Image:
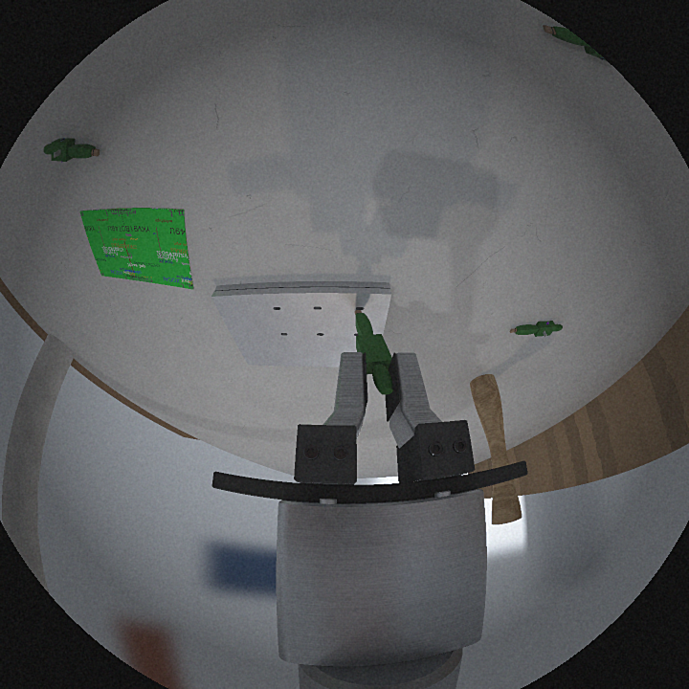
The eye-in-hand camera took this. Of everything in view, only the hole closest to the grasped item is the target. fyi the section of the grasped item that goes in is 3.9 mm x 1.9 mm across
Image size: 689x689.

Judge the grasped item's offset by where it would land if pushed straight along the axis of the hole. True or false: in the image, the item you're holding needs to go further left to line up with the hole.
False
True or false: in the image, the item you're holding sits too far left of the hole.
True
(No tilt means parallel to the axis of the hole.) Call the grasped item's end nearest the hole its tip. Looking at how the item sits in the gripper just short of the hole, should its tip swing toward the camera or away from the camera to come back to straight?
Its tip should swing 16.9° toward the camera.
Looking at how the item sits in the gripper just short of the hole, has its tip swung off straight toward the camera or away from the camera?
Its tip has swung 16.9° away from the camera.
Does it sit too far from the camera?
Yes.
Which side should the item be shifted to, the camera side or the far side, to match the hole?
The camera side, 1.6 mm.
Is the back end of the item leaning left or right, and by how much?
Right, 9.2°
